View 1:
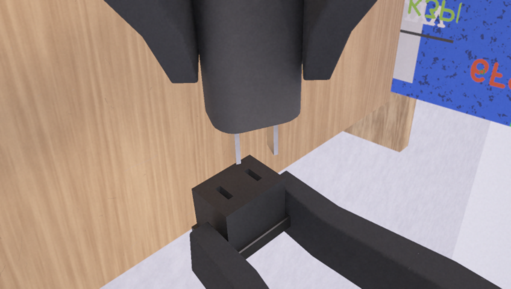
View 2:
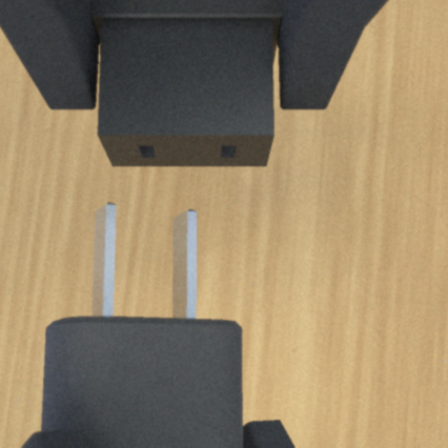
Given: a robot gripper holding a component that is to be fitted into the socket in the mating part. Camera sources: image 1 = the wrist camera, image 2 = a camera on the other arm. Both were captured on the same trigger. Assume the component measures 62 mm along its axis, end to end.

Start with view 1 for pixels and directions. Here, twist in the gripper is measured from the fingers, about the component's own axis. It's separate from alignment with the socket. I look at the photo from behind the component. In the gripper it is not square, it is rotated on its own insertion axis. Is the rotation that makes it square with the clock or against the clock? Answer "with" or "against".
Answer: with
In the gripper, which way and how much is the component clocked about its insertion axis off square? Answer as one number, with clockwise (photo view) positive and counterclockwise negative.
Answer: -20°
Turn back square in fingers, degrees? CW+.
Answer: +20°
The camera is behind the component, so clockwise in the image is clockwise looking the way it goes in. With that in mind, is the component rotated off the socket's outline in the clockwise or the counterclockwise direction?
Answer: It's rotated off in the clockwise direction.
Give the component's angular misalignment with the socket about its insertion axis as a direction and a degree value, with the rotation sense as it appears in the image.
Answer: clockwise 23 deg
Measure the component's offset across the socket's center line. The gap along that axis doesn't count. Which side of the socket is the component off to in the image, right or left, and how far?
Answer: Right, 5.7 mm
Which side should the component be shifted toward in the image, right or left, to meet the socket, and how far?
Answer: Left, 5.7 mm
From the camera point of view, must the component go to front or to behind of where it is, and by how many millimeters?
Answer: To front, 3.0 mm
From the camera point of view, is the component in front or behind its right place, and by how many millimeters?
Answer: Behind, 3.0 mm
